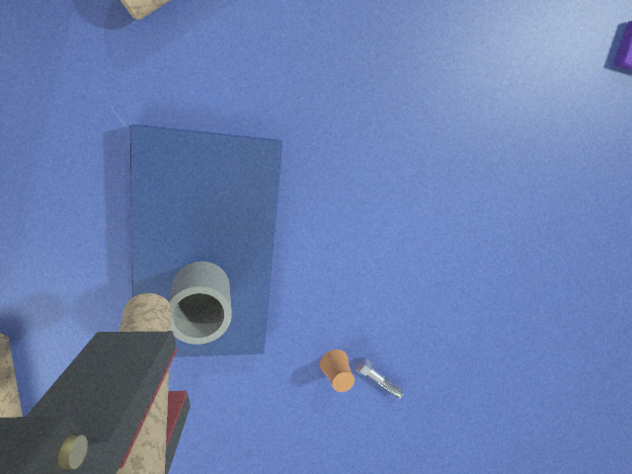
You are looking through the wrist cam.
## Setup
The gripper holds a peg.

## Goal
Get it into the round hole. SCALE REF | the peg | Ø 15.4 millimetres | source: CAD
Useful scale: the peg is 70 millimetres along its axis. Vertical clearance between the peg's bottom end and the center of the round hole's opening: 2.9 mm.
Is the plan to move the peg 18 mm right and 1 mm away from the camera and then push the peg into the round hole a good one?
No. Swing the peg's tail end 6° left and 7° towards the camera, pivoting on its tip. Then make that move, and guide it straight in.
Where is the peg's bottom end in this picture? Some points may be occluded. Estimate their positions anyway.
(148, 309)
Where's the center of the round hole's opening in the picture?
(199, 316)
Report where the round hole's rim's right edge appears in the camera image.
(223, 319)
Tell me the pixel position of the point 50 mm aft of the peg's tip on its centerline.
(132, 429)
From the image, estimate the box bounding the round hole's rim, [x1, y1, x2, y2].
[173, 293, 224, 337]
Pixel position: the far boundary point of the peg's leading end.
(145, 324)
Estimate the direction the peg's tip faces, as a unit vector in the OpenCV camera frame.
[-0.29, -0.42, 0.86]
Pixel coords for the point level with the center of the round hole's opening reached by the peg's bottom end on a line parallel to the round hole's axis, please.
(149, 305)
